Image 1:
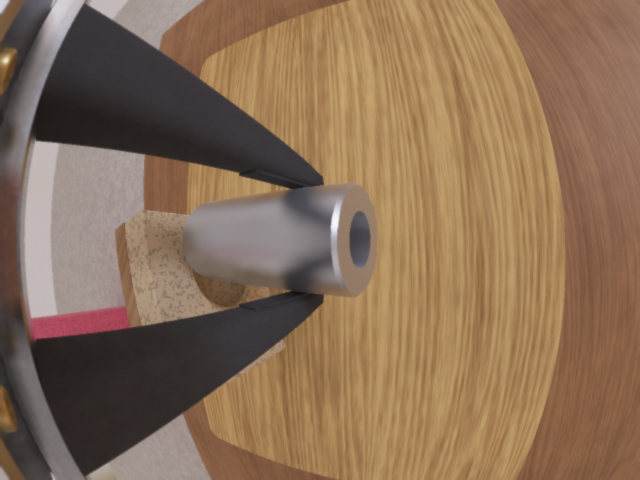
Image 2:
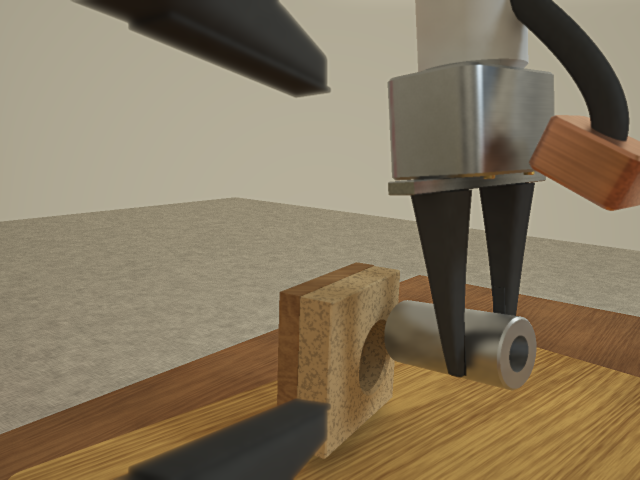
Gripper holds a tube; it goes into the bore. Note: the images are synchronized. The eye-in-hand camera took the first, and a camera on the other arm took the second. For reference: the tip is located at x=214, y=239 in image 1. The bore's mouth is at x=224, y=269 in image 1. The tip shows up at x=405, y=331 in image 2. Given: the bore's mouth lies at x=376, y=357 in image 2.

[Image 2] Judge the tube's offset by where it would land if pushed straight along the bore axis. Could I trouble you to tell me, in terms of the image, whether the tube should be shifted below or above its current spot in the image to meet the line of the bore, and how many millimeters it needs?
Below, 17.5 mm
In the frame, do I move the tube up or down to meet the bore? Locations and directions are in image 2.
down
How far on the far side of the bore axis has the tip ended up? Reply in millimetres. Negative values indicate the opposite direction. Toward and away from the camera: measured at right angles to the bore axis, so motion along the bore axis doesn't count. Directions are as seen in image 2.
5.6
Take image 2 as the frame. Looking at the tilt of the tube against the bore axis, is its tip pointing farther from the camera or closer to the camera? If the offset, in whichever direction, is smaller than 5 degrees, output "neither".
Farther
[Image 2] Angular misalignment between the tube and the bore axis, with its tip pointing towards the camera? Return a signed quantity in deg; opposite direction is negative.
-19
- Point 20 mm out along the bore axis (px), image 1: x=253, y=258
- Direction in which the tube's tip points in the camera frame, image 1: [-0.87, 0.00, 0.50]
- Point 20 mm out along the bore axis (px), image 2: x=409, y=365
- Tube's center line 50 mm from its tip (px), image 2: x=483, y=346
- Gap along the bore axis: 11.6 mm
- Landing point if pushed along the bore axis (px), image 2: x=386, y=327
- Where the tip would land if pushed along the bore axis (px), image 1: x=198, y=247
